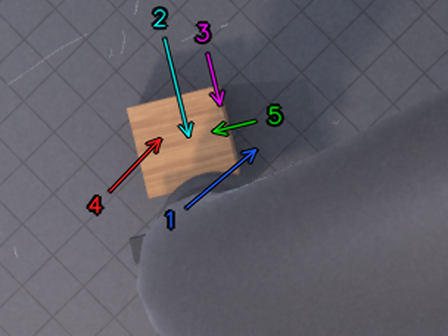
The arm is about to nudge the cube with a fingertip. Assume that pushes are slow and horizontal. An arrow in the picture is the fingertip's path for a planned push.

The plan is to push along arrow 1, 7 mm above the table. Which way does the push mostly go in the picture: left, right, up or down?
right

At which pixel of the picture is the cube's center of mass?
[185, 139]

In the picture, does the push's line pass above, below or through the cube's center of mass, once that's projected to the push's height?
Below it

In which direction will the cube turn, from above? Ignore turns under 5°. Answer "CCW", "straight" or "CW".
CCW
